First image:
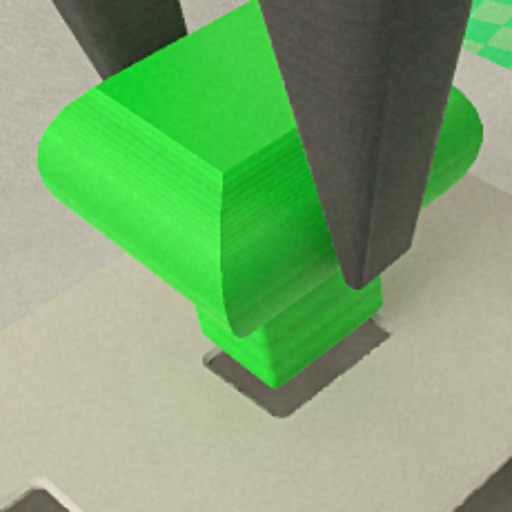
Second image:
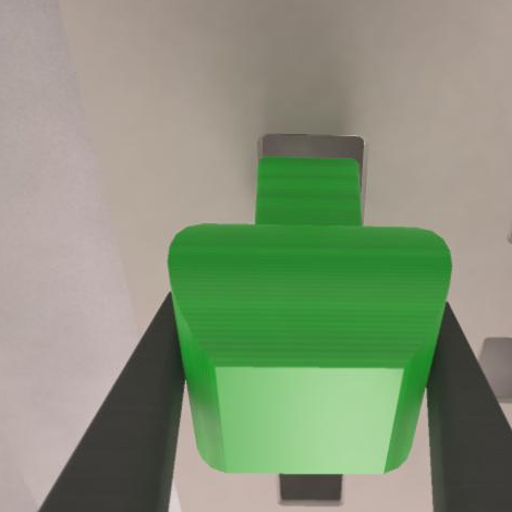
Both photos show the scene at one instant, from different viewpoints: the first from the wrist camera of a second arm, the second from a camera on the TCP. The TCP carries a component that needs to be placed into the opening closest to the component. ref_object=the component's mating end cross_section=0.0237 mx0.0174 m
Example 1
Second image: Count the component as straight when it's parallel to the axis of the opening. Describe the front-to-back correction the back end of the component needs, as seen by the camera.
Leaning toward the camera

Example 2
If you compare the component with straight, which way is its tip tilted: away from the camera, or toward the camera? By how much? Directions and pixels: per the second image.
Toward the camera, 2 degrees

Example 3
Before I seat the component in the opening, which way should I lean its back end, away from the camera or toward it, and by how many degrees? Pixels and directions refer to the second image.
Toward the camera, by 2 degrees.

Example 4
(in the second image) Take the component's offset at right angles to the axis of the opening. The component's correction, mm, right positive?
1 mm

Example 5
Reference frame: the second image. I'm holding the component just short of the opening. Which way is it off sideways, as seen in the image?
Left.

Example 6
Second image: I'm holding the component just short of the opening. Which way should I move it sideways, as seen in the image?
Right.
